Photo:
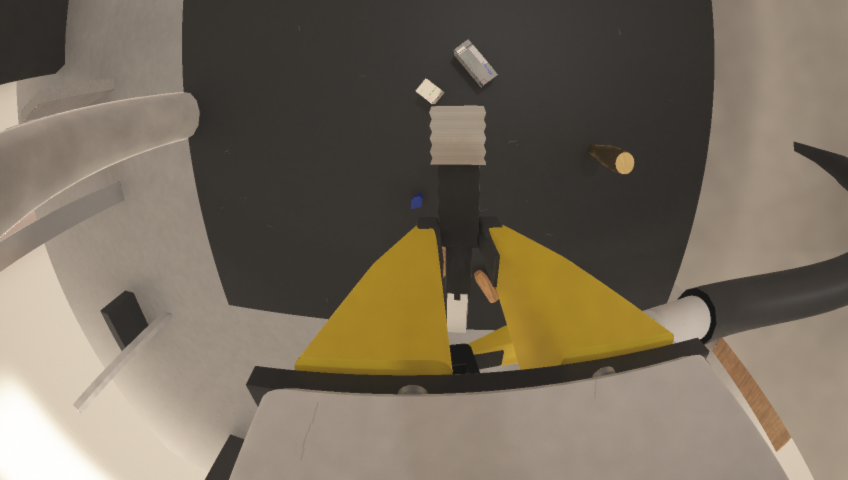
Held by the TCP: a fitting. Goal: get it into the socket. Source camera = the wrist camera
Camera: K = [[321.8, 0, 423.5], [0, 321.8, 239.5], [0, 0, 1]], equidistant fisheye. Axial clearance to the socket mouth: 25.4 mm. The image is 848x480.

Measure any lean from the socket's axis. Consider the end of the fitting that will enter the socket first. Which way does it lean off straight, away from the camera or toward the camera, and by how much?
Toward the camera, 4°
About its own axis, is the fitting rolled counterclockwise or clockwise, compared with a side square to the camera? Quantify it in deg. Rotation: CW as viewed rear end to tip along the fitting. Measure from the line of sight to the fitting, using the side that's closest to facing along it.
4° clockwise
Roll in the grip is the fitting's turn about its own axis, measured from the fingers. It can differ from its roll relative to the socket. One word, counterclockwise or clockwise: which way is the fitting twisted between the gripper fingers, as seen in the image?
clockwise
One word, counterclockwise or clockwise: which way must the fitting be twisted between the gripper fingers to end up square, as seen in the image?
counterclockwise
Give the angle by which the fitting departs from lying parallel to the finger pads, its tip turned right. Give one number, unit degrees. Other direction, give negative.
0
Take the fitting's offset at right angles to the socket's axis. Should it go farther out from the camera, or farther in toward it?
Farther in toward the camera, 3.3 mm.
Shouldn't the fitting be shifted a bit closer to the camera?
Yes
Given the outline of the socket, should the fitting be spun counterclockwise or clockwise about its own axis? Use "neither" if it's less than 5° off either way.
Counterclockwise
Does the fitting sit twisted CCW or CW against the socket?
It sits twisted 16° CW.
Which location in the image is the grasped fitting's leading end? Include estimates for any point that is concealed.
(457, 327)
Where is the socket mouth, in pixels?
(458, 370)
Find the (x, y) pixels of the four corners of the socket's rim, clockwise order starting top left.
(448, 365), (465, 364), (468, 375), (451, 378)
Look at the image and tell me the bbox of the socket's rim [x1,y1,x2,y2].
[448, 364, 468, 378]
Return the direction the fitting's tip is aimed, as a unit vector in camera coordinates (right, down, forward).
[0.02, 0.95, 0.30]
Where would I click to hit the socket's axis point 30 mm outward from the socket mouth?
(460, 324)
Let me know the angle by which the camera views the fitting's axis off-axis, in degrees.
57
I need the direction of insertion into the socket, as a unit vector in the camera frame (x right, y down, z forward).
[0.02, 0.93, 0.37]
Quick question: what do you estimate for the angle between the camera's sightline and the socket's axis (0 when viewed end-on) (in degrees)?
45
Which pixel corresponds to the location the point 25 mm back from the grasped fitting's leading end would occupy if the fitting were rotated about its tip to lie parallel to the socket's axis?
(458, 281)
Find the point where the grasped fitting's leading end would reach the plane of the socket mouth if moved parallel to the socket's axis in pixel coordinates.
(455, 366)
